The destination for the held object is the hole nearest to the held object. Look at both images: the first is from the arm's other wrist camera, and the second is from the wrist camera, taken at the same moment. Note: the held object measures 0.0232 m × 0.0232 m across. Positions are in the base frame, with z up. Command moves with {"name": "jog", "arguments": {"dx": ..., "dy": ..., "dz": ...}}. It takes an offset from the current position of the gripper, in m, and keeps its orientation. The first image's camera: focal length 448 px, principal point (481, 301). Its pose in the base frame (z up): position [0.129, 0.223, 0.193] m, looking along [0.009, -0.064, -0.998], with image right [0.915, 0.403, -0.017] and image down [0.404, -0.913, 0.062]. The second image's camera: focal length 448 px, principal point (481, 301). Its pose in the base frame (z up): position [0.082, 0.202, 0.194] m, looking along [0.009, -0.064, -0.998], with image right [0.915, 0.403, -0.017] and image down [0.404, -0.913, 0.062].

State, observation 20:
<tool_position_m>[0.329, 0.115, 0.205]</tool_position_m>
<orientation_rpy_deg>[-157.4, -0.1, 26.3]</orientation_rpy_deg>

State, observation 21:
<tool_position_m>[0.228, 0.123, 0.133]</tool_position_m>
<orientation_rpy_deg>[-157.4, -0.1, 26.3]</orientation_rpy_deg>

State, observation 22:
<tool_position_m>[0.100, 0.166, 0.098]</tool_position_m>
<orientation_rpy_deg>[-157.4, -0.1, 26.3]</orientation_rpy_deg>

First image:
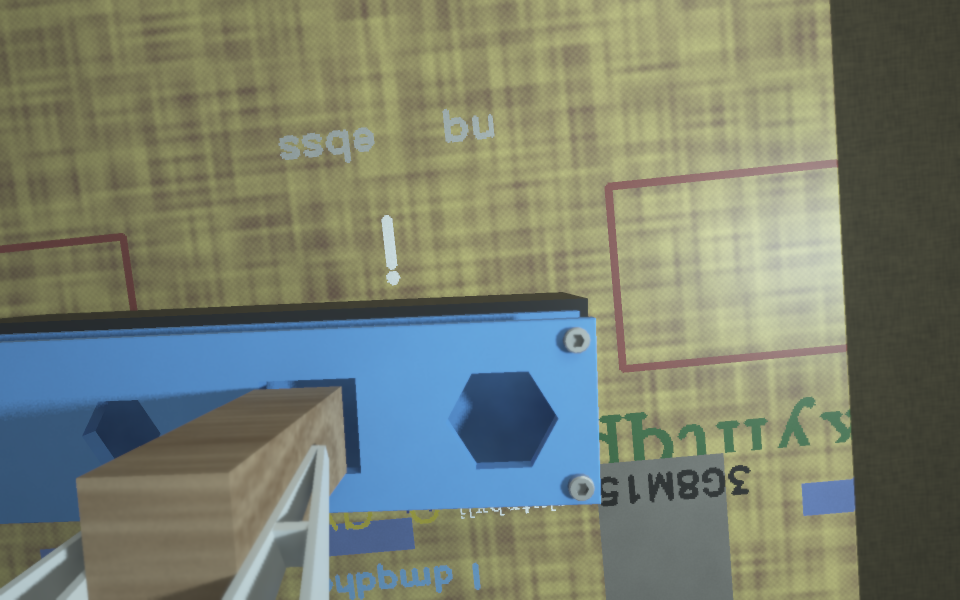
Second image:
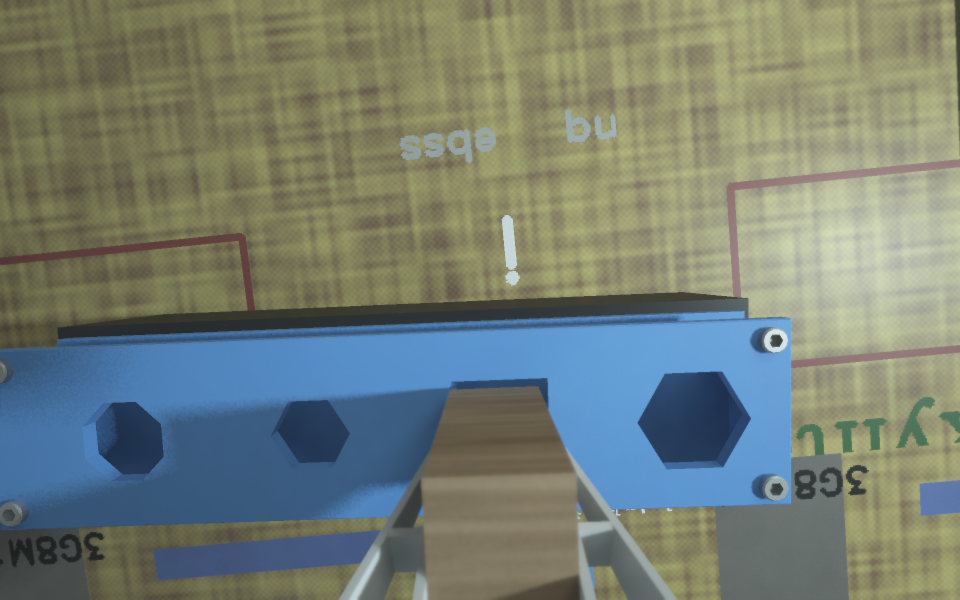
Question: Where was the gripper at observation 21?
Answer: [0.228, 0.123, 0.133]
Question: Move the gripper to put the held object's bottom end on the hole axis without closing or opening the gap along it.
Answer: {"name": "jog", "arguments": {"dx": 0.001, "dy": 0.000, "dz": 0.000}}
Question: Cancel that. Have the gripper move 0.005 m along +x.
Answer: {"name": "jog", "arguments": {"dx": 0.005, "dy": 0.000, "dz": 0.000}}
